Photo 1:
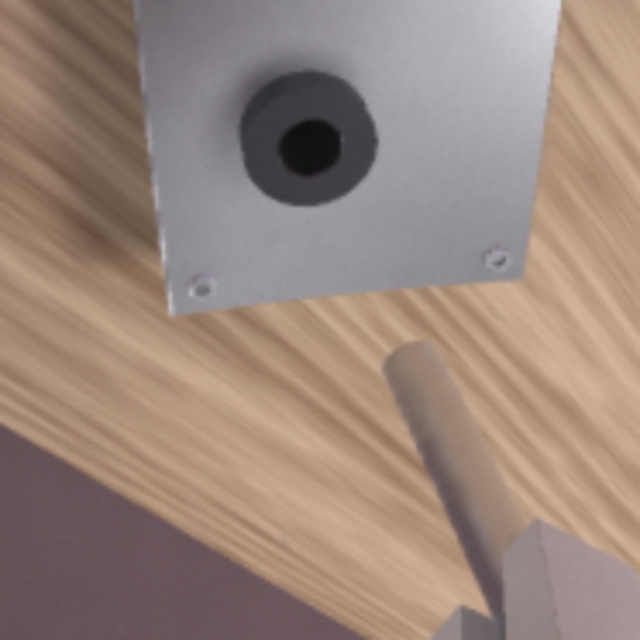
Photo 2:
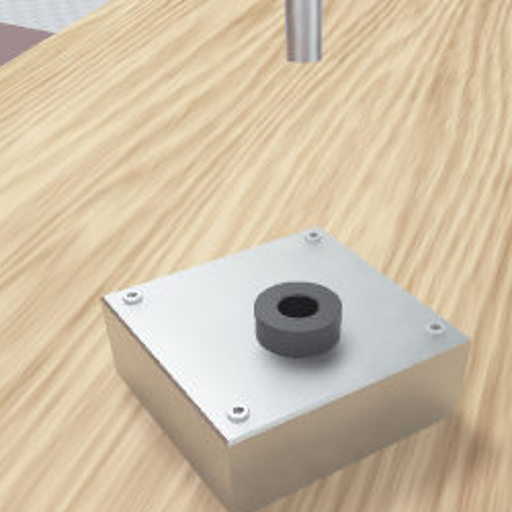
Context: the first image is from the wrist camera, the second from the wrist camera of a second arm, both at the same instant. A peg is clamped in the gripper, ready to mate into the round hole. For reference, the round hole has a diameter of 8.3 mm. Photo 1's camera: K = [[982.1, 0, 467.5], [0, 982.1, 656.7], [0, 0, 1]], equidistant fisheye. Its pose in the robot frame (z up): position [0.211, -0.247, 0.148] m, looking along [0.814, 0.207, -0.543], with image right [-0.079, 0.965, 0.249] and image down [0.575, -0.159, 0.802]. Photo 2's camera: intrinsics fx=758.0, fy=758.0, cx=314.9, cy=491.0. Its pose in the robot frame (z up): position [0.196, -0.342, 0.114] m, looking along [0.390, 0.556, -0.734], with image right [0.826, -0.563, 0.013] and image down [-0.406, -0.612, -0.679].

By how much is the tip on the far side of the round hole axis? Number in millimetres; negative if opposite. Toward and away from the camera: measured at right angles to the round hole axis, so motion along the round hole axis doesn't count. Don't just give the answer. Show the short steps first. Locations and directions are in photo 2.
Photo 2: tip at (304, 58), round hole at (298, 305)
Photo 1: tip at (411, 364), round hole at (310, 148)
Let g be the gap along the axis, d the offset away from photo 2's camera, and s the offset to the right in photo 2
s ≈ 1.1 mm
In photo 2 it looks 39.6 mm out along the axis: 0.83 g + 0.55 d = 39.6
In photo 1 it looks 3.3 mm across the axis (right is positive): 0.67 d - 0.74 s = 3.3
Solving: g = 43.6 mm, d = 6.1 mm
Answer: +6.1
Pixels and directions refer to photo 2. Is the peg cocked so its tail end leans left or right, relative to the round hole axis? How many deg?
Left, 1 deg
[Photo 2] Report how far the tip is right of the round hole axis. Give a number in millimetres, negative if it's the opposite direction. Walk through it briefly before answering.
Tip at (304, 58), round hole at (298, 305)
Gap along the axis ≈ 43.5 mm
Pushed straight in, it lands at (303, 288)
Its miss has a component of 5.5 px right
Scale that way ≈ 4.88 px/mm
Offset = 5.5 / 4.88 = 1.1 mm
Answer: +1.1
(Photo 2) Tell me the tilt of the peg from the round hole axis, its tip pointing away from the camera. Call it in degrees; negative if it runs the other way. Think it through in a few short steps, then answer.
If it were straight, the peg would be seen about 72° from end-on
It's seen about 79° from end-on
Its tail end leans 79 - 72 = 7° away from the camera, so its tip points towards the camera
Answer: -7
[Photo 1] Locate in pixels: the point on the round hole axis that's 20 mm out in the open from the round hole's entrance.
(332, 219)
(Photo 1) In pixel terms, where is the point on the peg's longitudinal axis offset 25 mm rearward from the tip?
(501, 550)
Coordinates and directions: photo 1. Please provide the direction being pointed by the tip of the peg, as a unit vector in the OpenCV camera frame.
[-0.34, -0.81, 0.47]
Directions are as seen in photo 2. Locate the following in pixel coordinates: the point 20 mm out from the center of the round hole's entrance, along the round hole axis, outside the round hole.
(297, 211)
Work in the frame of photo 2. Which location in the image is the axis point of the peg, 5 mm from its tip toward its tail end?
(303, 23)
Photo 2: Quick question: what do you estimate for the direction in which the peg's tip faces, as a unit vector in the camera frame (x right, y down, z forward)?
[0.00, 0.76, 0.65]
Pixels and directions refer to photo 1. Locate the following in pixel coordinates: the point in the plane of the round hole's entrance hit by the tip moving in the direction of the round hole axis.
(344, 174)
